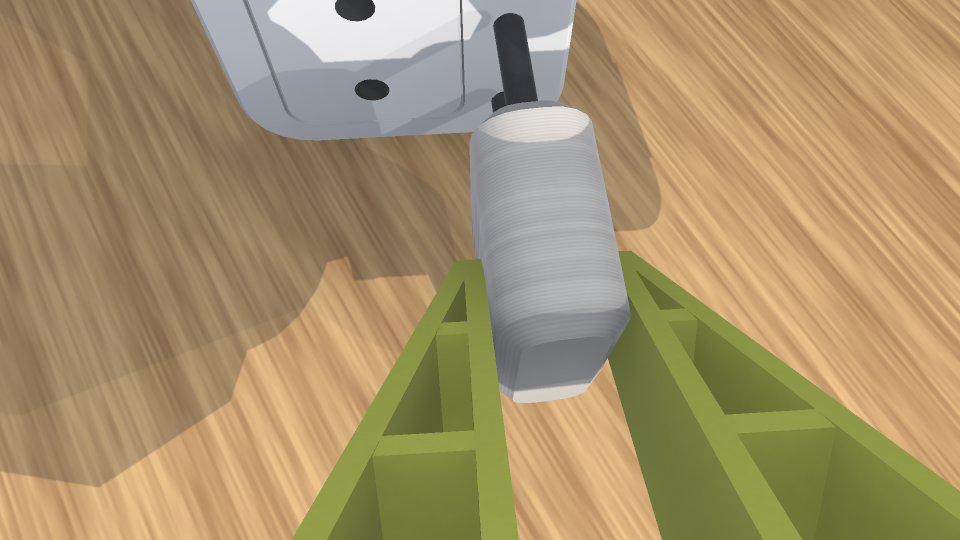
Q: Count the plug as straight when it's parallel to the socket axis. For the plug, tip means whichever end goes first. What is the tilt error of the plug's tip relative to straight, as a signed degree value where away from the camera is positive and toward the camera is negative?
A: -2°

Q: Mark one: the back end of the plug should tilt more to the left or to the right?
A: left

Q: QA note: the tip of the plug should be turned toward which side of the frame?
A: Right

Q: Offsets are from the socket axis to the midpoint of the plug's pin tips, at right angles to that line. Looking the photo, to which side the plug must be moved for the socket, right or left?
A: Left

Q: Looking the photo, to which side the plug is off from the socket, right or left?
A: Right

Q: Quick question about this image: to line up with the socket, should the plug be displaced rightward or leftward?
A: It should be displaced leftward.
